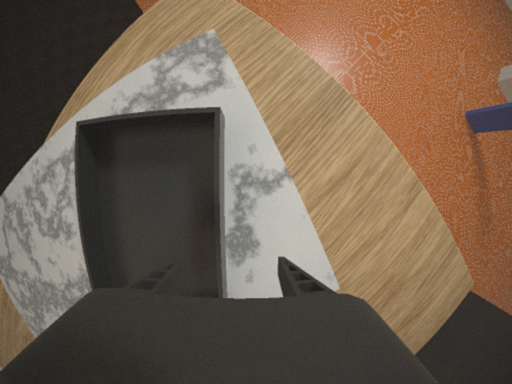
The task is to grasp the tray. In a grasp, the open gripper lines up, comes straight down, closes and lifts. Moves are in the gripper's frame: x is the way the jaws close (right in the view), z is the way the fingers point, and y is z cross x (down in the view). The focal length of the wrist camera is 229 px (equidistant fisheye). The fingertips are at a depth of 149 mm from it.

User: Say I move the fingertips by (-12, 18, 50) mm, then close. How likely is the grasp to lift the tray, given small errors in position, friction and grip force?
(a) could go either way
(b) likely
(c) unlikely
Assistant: b

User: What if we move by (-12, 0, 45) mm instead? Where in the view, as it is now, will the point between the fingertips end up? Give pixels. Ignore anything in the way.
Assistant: (221, 244)

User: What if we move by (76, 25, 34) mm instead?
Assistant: (322, 272)
